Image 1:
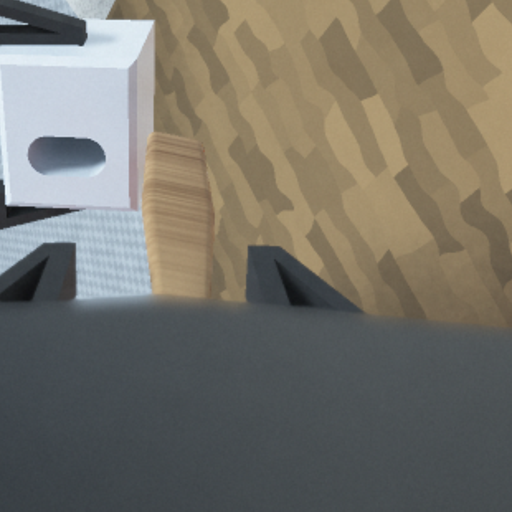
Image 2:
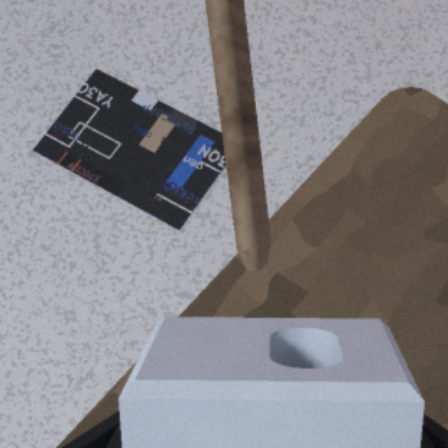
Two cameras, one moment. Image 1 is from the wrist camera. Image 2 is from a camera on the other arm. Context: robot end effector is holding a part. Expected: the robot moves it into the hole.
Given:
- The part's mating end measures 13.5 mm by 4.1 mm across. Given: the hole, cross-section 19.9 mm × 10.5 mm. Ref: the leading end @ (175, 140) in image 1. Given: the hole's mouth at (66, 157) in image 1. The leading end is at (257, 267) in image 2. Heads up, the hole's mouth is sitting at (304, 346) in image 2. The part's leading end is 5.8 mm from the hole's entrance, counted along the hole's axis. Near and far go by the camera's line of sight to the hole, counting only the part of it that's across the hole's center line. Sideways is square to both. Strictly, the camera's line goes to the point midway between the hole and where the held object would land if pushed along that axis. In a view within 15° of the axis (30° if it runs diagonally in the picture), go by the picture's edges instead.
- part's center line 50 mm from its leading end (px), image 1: (177, 201)

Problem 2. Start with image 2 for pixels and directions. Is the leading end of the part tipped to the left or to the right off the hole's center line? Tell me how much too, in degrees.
right, 7°

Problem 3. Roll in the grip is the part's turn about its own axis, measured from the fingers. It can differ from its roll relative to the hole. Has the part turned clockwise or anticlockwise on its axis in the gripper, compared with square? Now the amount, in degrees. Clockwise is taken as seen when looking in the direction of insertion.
clockwise, 11°

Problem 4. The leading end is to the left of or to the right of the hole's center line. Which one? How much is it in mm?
left, 8 mm

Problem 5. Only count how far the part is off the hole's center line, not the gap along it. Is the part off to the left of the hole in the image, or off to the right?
It's off to the left.
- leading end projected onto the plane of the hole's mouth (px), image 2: (257, 299)
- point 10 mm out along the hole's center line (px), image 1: (58, 172)

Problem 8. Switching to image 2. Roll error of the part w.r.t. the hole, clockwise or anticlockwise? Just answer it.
clockwise
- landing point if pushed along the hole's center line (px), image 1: (177, 132)

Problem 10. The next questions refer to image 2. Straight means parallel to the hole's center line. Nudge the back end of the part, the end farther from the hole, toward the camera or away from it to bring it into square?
Toward the camera

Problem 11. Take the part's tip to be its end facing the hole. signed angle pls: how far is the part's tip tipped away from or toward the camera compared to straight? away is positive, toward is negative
-5°

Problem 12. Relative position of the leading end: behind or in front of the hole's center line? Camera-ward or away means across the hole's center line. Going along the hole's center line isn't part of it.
behind

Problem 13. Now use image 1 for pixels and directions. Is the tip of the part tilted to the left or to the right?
The tip is tilted to the left.
